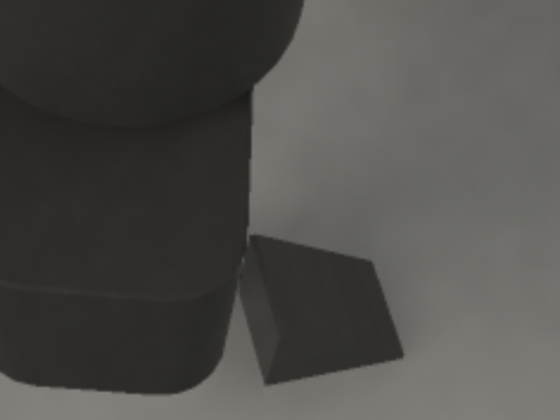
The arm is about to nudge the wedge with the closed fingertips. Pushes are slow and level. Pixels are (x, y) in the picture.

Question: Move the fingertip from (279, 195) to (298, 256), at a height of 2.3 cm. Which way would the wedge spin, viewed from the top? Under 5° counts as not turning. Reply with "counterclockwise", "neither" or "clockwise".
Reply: neither
